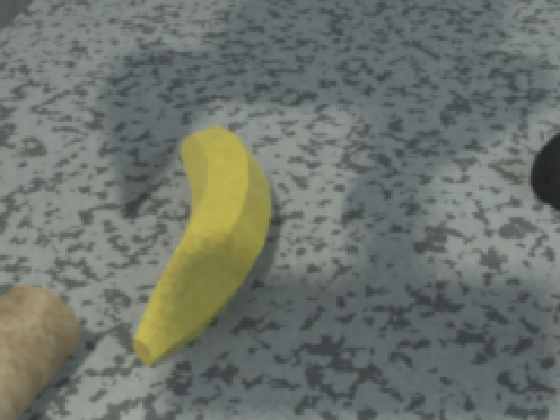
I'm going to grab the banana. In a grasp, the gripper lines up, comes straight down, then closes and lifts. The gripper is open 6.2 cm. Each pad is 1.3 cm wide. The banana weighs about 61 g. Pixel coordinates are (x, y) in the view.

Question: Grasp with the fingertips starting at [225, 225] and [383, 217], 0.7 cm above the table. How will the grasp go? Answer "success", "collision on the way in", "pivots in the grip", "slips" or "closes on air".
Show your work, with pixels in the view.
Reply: Way in: a finger hits the banana at [209, 185].
Answer: collision on the way in
